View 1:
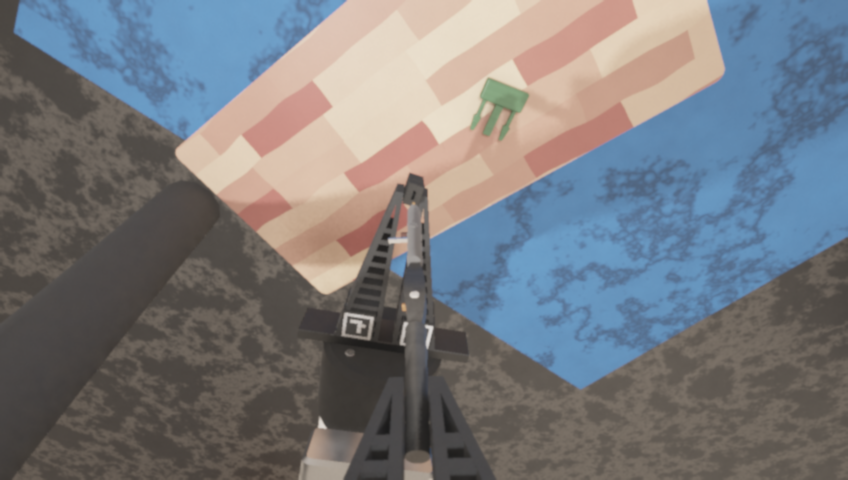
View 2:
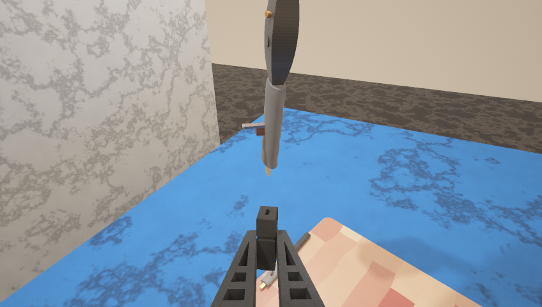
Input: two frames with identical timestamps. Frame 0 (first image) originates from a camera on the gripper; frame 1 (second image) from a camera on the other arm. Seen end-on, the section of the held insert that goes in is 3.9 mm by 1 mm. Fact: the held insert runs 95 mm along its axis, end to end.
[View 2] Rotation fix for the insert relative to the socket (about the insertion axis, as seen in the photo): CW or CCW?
CW
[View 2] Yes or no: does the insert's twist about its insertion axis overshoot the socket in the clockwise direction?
No
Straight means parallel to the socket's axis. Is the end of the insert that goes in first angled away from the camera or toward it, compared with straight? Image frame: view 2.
away
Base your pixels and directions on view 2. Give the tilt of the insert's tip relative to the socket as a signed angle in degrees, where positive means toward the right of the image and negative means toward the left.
-4°
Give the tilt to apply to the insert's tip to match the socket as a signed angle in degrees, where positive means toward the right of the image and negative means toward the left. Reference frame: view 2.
+4°
